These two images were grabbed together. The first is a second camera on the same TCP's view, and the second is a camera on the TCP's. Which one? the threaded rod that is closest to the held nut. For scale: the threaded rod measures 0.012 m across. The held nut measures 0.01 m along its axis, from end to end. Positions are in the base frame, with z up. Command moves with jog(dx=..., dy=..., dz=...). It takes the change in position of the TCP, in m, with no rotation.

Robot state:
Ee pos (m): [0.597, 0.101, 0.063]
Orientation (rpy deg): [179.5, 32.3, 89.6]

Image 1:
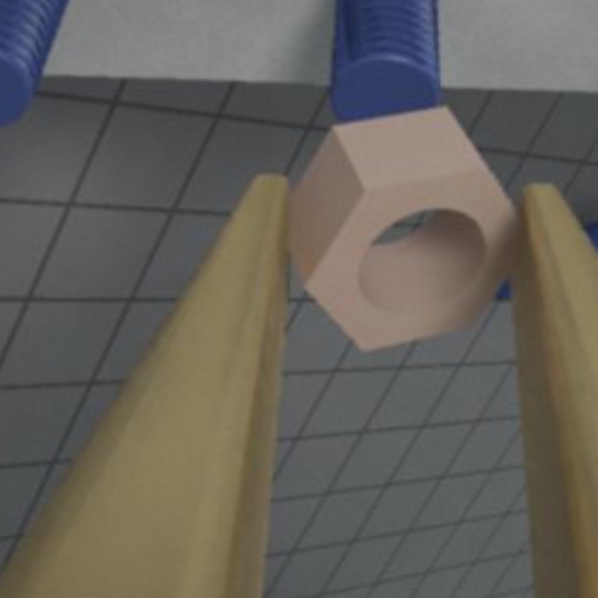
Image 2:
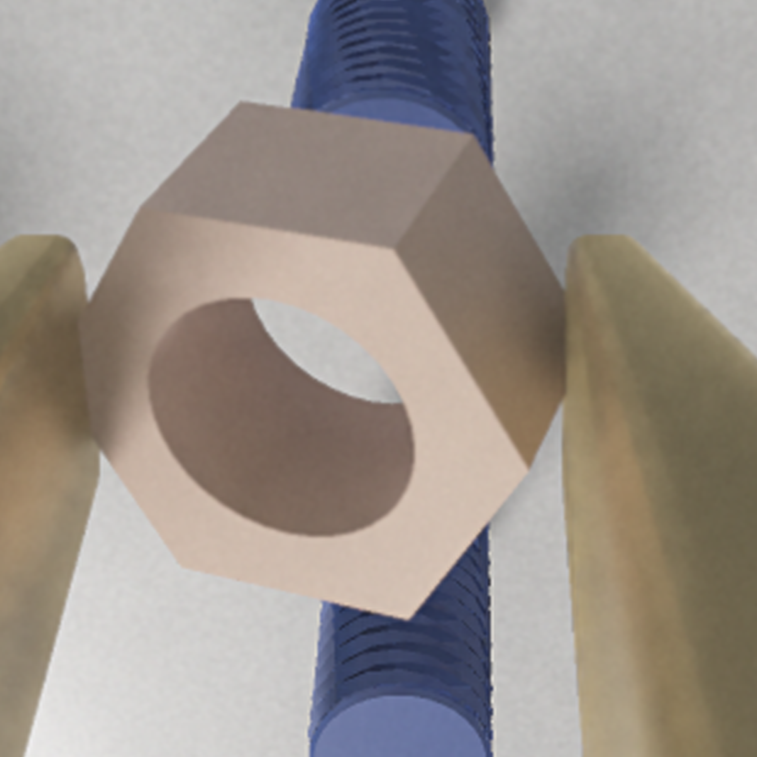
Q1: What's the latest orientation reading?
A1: [179.5, 32.3, 89.6]
